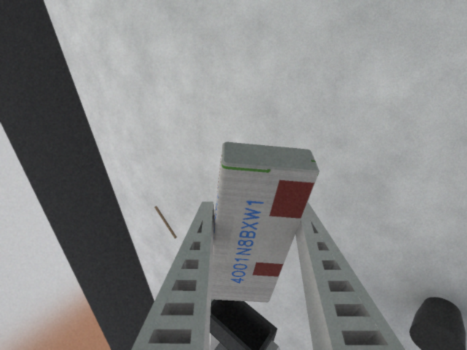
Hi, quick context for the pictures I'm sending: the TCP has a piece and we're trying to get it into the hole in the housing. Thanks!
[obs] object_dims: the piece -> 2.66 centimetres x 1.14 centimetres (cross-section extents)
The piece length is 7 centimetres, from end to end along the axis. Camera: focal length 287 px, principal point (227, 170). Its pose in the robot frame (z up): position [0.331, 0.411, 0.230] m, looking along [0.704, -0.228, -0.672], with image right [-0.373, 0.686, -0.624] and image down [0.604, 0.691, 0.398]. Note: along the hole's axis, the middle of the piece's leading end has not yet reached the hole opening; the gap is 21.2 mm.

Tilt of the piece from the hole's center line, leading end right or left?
left
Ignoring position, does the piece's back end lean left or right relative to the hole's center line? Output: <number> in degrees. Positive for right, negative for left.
7
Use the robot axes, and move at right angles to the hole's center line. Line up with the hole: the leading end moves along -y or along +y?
+y
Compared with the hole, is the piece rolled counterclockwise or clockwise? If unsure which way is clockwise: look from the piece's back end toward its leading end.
counterclockwise
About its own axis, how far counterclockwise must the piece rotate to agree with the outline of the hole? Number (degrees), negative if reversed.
-40
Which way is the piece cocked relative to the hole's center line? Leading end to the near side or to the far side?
near side
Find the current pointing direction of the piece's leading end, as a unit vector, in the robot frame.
[0.94, 0.33, -0.03]
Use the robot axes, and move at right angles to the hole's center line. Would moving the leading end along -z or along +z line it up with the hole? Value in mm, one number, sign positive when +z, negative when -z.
3.7
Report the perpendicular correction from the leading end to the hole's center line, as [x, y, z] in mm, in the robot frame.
[-0.7, 4.2, 3.7]
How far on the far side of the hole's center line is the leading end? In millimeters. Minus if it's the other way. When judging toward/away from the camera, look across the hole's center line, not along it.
5.6
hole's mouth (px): (239, 319)
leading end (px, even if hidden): (237, 288)
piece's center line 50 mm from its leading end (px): (257, 205)
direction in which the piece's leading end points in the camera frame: [-0.11, 0.78, 0.61]
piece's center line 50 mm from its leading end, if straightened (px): (237, 219)
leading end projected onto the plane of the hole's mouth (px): (237, 307)
